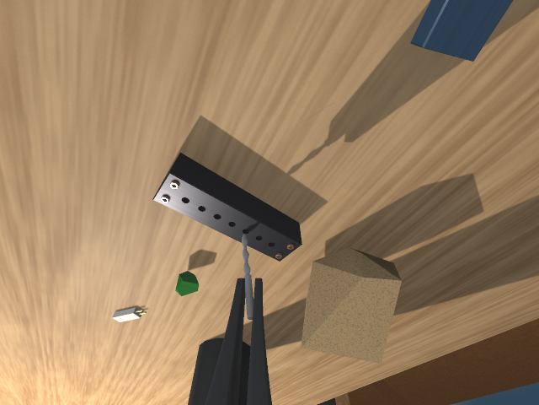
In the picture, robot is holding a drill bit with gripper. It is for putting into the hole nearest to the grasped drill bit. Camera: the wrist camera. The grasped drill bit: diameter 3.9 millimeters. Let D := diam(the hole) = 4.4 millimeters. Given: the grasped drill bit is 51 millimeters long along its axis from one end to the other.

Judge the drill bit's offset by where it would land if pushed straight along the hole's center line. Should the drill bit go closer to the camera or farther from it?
Closer
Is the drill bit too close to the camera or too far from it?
Too far
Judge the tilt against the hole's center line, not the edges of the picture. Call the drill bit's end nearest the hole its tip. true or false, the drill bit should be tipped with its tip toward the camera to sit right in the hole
false
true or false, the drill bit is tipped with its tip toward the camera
true
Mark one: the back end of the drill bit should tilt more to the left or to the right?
left
